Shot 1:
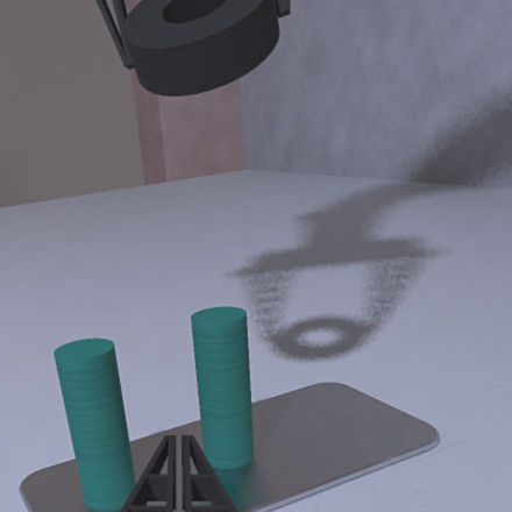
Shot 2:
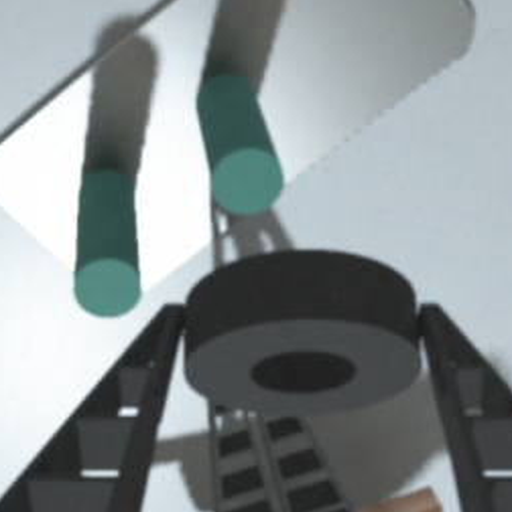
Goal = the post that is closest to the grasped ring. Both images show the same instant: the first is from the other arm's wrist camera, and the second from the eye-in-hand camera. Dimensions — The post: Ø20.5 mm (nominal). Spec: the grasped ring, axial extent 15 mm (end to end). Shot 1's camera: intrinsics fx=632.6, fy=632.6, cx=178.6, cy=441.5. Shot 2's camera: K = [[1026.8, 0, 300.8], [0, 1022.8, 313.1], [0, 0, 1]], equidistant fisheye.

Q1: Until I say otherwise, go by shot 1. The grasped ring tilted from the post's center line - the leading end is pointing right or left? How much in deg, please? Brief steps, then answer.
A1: Leading end at (207, 53)
10 mm back along its center line: (199, 20)
If it were straight, that would be at (204, 16)
The difference has a component of 5.8 px left
At about 3.23 px/mm, that's 5.8 / 3.23 = 1.8 mm
Its rear end leans asin(1.8 / 10) = 10° that way, so its leading end points right
Answer: Right, 10°

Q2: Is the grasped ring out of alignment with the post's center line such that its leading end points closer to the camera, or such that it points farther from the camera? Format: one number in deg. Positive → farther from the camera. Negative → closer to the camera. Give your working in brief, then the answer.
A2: If it were straight, the grasped ring would be seen about 93° from end-on
It's seen about 66° from end-on
Its rear end leans 93 - 66 = 27° closer to the camera, so its leading end points farther from the camera
Answer: +27

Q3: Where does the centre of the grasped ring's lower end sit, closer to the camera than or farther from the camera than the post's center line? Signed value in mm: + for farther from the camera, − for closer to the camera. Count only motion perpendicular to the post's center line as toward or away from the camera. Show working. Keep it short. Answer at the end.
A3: Shot 1: leading end at (207, 53), post at (218, 314)
Shot 2: leading end at (300, 306), post at (247, 182)
Let g be the gap along the axis, d the offset away from shot 1's camera, and s the offset to the right in shot 1
s ≈ 2.6 mm
In shot 1 it looks 82.5 mm out along the axis: 0.96 g + 0.29 d = 82.5
In shot 2 it looks 27.0 mm out along the axis: 0.46 g - 0.89 d + 0.06 s = 27.0
Solving: g = 82.2 mm, d = 12.3 mm
Answer: +12.3
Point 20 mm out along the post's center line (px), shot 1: (214, 259)
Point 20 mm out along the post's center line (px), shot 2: (257, 216)
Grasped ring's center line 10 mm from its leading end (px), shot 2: (302, 351)
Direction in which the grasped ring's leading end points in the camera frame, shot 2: [-0.03, -0.89, 0.45]
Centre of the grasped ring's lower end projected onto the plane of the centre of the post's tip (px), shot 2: (249, 140)
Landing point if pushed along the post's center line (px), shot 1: (224, 304)
